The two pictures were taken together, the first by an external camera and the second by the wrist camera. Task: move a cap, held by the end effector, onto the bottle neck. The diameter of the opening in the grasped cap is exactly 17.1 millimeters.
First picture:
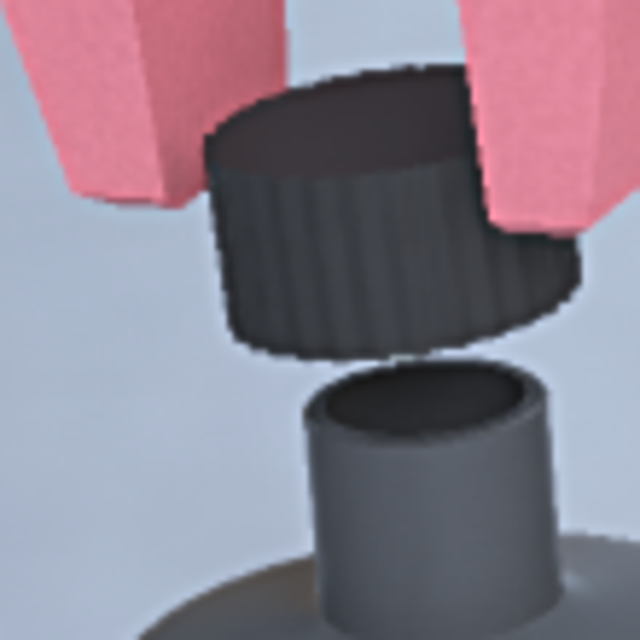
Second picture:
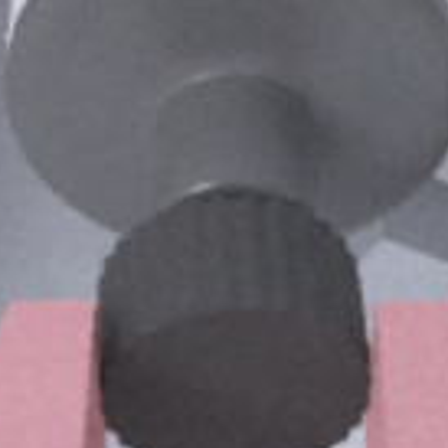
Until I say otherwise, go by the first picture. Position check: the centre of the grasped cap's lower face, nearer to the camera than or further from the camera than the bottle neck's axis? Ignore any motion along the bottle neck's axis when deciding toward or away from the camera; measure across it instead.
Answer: Nearer

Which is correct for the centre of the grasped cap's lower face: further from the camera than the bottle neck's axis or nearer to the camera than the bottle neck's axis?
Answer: Nearer

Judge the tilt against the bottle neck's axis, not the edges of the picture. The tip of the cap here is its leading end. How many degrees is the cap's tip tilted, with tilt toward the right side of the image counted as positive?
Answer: 3°

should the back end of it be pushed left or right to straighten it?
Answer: right

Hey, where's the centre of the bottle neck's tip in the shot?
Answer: (424, 398)

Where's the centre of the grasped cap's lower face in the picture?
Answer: (404, 300)

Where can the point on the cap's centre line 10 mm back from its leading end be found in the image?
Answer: (384, 152)

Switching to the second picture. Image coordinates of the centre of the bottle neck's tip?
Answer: (235, 244)

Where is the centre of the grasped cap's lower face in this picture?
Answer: (228, 288)

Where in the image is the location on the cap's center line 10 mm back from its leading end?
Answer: (235, 377)

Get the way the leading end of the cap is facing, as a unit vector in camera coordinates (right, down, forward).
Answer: [-0.06, -0.76, 0.65]

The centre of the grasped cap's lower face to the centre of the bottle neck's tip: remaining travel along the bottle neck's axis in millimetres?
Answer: 7.8 mm

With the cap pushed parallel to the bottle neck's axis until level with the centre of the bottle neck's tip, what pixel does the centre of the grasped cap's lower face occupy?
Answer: (228, 222)

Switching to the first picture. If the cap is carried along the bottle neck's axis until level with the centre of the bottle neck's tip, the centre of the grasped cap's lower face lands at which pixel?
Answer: (414, 415)

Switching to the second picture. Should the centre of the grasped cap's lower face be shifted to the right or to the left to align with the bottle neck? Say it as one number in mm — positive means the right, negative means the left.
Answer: 0.6

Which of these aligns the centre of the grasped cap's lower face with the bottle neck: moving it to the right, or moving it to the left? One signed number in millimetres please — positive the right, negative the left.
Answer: 0.6
